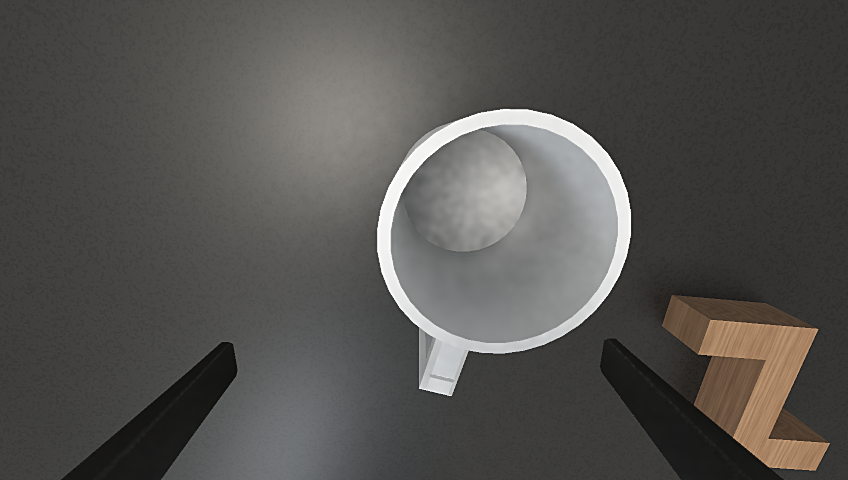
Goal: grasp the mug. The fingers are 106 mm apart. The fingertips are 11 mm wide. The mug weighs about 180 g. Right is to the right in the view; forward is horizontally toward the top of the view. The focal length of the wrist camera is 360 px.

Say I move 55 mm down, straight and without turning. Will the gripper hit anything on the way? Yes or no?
No

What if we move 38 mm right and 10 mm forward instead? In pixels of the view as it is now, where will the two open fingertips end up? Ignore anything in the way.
(365, 326) and (737, 323)

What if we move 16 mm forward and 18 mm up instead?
(186, 345) and (649, 341)
